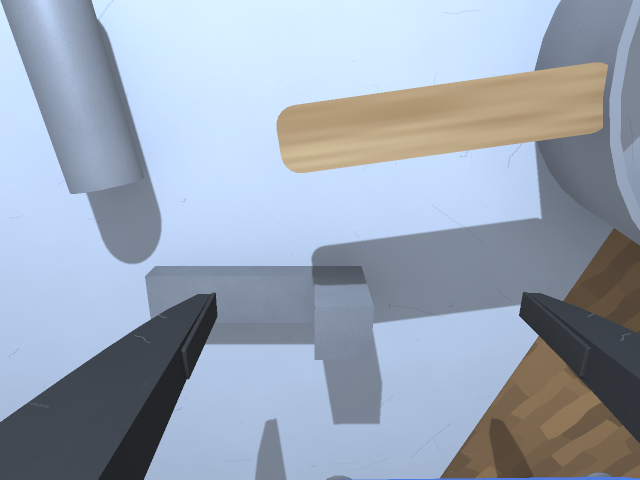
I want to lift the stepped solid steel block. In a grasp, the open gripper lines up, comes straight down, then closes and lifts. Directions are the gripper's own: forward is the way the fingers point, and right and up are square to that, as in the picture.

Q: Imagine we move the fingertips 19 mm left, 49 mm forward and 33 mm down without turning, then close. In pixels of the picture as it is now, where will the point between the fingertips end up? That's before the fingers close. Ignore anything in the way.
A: [316, 318]

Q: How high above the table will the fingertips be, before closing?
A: 21 mm

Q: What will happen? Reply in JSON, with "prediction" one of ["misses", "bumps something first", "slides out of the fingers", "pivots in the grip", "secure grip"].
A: {"prediction": "secure grip"}
